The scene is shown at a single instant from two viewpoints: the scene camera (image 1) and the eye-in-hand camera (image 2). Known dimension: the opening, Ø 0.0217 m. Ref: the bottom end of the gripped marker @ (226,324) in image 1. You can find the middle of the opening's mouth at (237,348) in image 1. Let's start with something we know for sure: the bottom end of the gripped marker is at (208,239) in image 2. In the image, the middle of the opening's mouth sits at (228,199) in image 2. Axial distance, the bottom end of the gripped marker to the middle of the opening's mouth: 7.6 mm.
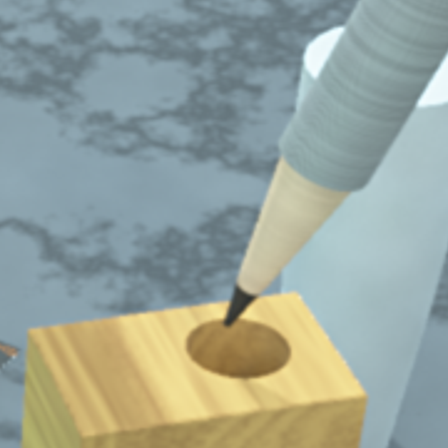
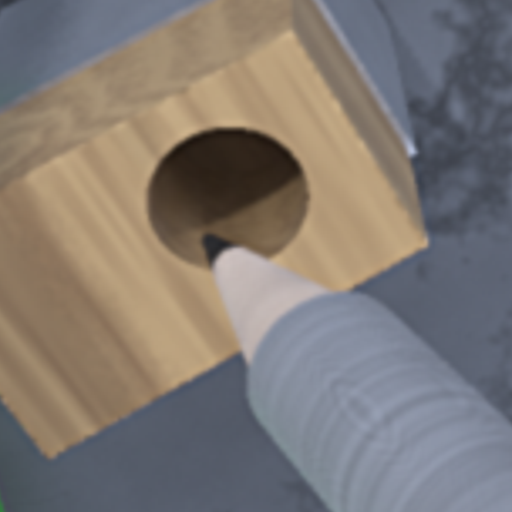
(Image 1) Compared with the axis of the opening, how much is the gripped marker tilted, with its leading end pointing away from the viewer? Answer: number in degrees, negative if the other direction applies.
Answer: 0.9
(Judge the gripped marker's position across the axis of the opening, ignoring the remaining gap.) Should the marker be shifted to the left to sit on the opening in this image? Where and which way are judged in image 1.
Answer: No
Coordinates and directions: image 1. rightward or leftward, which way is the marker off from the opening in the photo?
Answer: leftward
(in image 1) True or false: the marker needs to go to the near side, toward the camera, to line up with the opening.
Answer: False
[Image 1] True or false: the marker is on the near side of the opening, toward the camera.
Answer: True
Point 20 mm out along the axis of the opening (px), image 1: (247,270)
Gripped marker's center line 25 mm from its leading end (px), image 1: (280,235)
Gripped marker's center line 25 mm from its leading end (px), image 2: (270,306)
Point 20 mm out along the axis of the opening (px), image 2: (225,256)
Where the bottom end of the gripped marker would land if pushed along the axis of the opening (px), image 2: (209,218)
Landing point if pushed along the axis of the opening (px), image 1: (223,353)
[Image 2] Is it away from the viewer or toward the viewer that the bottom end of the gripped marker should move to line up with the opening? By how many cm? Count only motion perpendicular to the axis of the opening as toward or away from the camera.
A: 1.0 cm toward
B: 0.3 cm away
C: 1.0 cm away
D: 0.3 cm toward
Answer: D
